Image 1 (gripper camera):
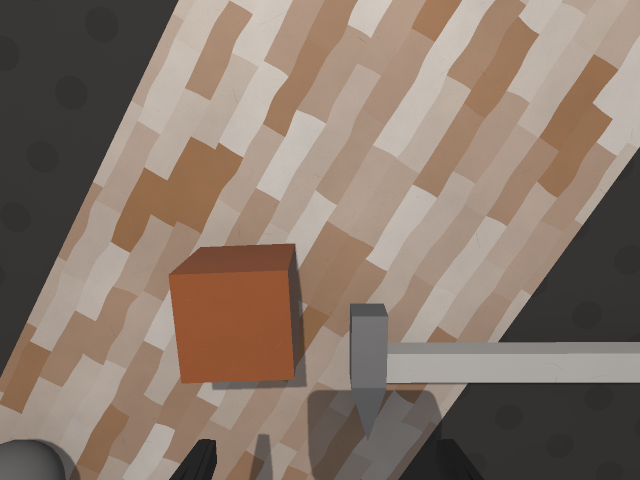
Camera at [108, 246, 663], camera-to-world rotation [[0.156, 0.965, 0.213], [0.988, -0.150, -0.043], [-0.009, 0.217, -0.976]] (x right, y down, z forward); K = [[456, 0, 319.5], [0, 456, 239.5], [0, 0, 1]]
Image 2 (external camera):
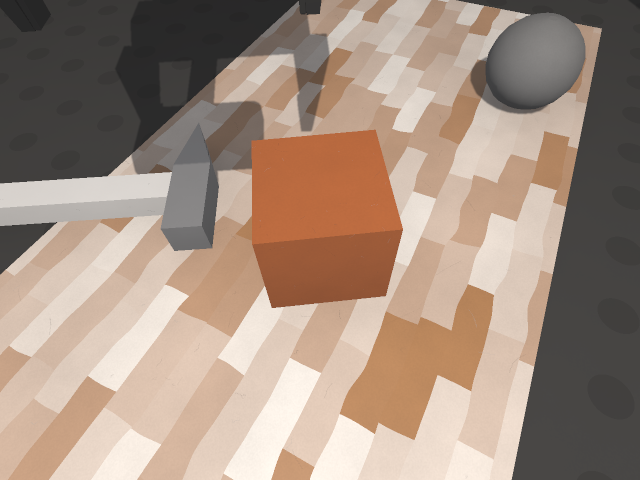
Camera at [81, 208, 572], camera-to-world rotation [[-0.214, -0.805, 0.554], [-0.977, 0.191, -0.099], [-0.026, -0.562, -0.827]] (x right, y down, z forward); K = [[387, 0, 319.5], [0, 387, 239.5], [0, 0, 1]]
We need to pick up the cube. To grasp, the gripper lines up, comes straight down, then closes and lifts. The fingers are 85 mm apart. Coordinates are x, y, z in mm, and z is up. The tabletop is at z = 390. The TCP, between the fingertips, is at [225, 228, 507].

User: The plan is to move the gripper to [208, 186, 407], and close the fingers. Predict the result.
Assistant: It's held firmly, and lifts cleanly.
